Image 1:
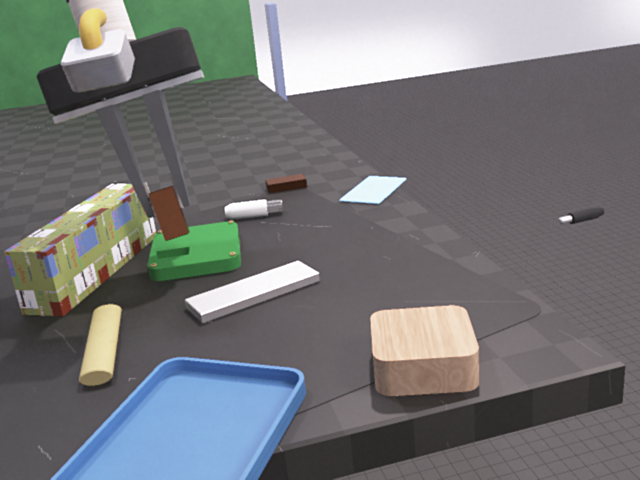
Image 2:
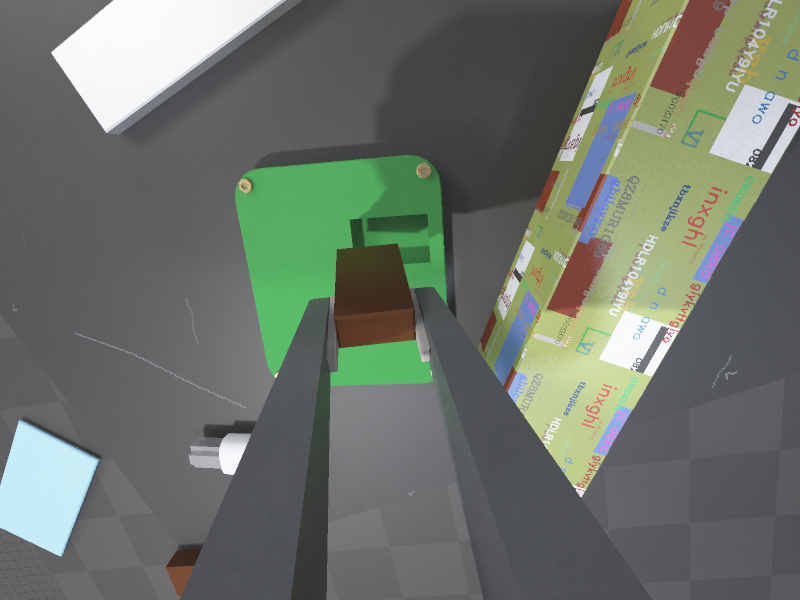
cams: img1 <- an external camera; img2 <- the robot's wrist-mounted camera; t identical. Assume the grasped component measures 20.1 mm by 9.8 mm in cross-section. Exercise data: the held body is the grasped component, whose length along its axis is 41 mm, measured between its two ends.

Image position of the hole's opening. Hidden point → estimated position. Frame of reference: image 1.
(172, 252)

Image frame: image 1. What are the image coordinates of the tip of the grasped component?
(177, 237)

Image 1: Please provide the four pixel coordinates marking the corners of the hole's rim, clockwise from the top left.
(156, 251), (189, 246), (188, 254), (154, 259)

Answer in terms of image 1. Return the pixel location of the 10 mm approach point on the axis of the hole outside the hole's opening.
(170, 241)

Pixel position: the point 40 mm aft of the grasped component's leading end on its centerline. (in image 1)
(161, 190)

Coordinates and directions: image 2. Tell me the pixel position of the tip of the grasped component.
(368, 258)

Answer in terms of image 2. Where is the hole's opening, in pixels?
(390, 241)

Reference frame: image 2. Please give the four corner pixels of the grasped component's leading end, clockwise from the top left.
(339, 249), (395, 244), (397, 267), (342, 272)

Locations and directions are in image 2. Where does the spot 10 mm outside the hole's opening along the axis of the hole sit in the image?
(386, 246)

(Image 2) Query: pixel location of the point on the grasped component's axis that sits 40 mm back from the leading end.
(375, 326)

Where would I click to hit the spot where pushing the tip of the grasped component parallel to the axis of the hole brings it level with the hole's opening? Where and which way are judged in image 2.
(374, 251)

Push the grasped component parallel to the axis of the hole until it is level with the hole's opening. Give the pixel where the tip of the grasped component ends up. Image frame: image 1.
(180, 250)

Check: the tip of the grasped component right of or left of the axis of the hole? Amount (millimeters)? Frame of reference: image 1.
Right, 6.6 mm

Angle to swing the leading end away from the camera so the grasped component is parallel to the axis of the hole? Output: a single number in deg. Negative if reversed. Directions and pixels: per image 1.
15

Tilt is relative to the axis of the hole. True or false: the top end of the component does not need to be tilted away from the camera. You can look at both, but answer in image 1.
True

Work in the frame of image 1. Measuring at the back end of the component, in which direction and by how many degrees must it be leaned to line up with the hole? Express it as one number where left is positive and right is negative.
-8°

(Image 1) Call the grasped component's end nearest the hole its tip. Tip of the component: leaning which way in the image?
Right

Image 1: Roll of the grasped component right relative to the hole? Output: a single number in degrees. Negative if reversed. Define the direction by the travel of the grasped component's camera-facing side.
-1

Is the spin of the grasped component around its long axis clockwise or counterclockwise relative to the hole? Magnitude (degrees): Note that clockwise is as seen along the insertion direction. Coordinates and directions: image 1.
Clockwise, 1°

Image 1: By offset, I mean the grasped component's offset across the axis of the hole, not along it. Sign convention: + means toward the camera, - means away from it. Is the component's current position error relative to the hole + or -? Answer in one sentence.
The error is -.

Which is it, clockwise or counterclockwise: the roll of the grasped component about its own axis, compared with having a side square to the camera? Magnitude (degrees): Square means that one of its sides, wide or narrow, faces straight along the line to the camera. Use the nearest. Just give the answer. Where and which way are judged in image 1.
Clockwise, 10°
